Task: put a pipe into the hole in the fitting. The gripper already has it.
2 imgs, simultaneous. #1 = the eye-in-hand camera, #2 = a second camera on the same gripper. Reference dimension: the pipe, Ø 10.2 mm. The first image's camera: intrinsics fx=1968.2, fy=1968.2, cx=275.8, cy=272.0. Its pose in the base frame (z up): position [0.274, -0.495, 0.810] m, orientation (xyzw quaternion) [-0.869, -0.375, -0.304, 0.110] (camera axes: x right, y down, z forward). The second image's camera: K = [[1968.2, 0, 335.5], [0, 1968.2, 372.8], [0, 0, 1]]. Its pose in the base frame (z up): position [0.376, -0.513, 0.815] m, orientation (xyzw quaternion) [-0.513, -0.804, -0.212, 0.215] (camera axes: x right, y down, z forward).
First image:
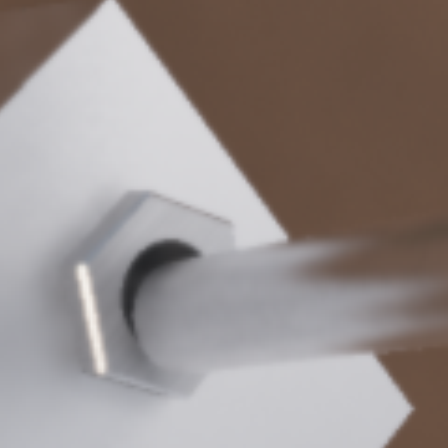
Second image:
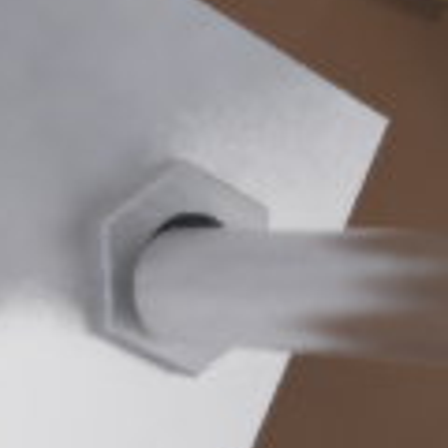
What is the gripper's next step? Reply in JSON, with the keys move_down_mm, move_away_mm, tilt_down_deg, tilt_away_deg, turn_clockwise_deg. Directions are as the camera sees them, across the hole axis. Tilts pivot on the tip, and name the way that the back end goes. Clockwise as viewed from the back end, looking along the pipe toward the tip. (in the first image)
{"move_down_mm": -1.8, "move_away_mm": -0.8, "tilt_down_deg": 8, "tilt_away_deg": 1, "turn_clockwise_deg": 0}
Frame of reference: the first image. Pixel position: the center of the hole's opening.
(169, 296)
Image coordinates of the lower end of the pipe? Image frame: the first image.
(180, 318)
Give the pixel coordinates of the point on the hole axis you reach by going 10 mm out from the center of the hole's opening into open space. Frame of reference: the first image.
(235, 301)
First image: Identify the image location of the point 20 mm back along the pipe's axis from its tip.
(319, 296)
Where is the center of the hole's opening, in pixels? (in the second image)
(191, 270)
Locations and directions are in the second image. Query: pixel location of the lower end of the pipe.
(180, 286)
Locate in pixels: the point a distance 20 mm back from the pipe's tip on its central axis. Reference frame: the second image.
(332, 293)
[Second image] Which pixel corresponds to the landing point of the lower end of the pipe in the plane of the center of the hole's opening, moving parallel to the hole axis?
(176, 285)
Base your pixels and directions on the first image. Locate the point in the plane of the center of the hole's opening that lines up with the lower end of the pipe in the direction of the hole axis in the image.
(175, 317)
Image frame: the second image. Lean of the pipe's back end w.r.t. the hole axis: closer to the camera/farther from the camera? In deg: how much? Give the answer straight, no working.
7 deg farther
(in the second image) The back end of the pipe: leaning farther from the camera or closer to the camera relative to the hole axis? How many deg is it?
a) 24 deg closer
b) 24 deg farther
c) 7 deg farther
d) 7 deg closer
c
